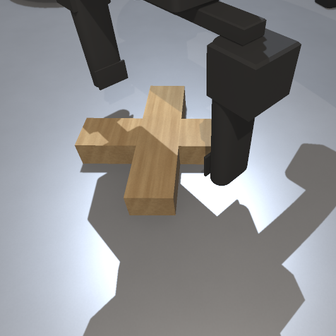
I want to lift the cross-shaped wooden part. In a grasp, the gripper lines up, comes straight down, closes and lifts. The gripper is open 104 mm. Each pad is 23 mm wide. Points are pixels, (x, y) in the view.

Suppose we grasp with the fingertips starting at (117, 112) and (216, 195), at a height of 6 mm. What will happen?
It's held firmly, and lifts cleanly.
